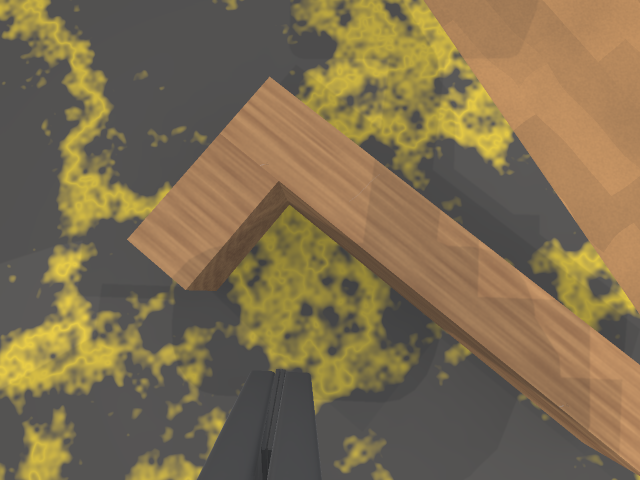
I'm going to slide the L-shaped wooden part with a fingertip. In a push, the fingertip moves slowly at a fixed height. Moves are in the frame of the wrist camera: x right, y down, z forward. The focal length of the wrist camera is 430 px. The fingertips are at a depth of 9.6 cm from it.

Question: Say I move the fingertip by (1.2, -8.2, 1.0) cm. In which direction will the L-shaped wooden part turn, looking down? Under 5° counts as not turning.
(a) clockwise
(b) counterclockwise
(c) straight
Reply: a

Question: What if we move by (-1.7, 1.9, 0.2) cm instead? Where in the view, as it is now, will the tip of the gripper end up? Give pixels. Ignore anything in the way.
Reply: (207, 473)

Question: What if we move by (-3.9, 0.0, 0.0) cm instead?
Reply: (105, 392)
